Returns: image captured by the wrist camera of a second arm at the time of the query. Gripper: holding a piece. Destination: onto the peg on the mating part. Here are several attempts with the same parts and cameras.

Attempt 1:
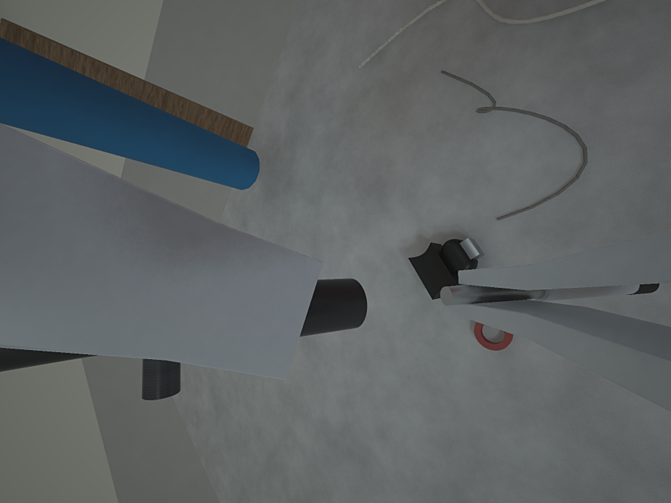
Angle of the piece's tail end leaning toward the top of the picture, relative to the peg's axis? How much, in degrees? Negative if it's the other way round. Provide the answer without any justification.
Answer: -1

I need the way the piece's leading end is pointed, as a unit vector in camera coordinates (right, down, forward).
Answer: [0.83, 0.02, 0.55]

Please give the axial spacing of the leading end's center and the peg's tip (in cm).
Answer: 2.8

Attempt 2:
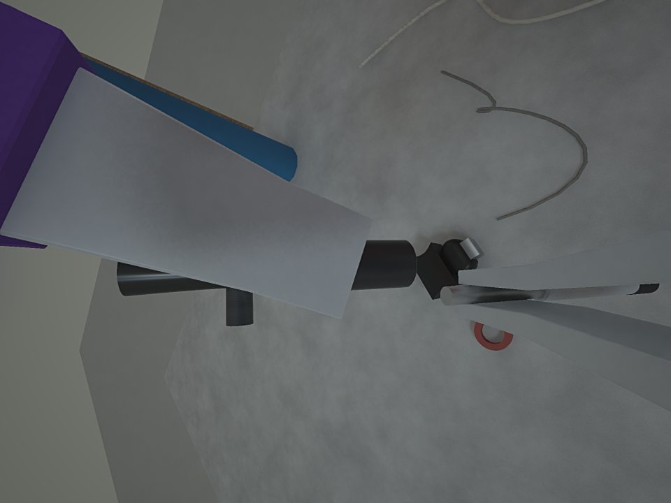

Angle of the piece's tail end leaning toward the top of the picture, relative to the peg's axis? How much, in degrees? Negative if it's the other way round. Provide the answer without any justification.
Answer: 0

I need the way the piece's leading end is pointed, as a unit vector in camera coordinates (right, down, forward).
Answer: [0.96, -0.02, 0.29]

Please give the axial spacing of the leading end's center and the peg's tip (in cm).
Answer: 1.3

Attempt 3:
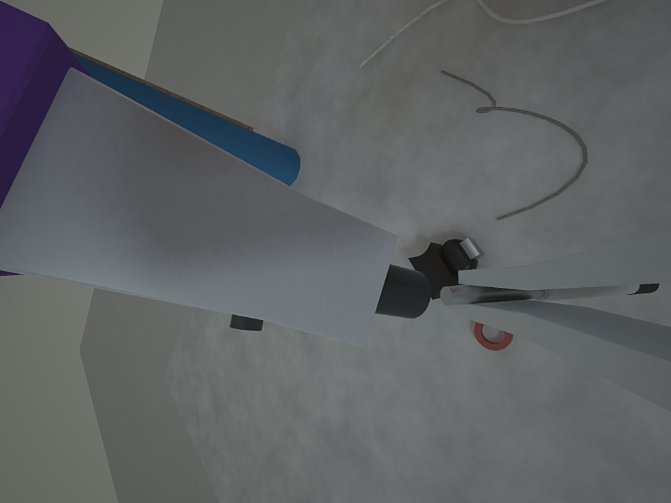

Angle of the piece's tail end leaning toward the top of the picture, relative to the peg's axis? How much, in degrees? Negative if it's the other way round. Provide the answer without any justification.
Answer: 11

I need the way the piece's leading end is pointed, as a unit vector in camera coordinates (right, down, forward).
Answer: [0.84, 0.22, 0.50]

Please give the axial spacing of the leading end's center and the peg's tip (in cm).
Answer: 1.1

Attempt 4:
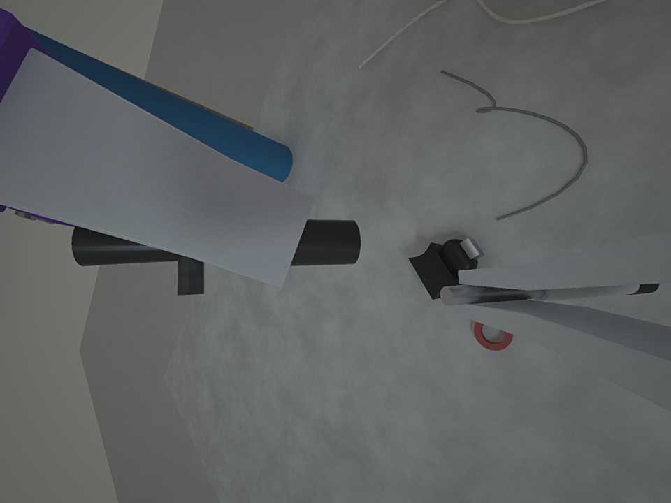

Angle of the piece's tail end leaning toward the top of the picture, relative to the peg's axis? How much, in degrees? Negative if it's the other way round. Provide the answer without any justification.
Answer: 0

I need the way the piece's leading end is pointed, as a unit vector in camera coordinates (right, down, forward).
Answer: [0.96, -0.02, 0.29]

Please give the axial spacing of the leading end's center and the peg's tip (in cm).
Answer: 2.4

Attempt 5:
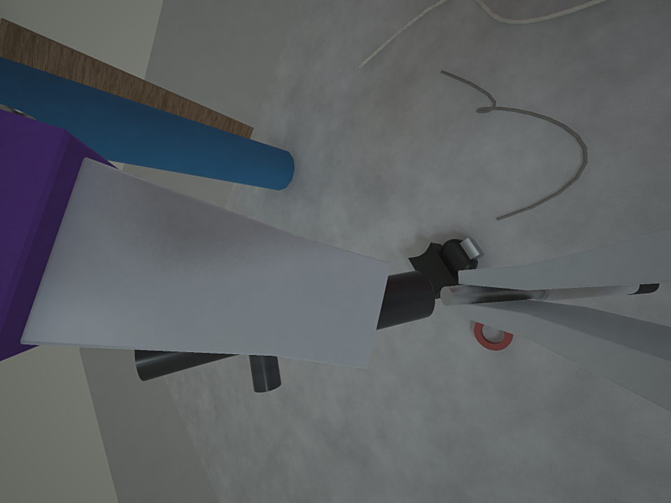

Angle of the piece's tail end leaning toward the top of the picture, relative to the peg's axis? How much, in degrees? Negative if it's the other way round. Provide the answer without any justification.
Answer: -7

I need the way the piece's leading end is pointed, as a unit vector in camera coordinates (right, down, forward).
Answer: [0.93, -0.13, 0.35]

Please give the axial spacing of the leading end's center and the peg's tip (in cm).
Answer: 0.9
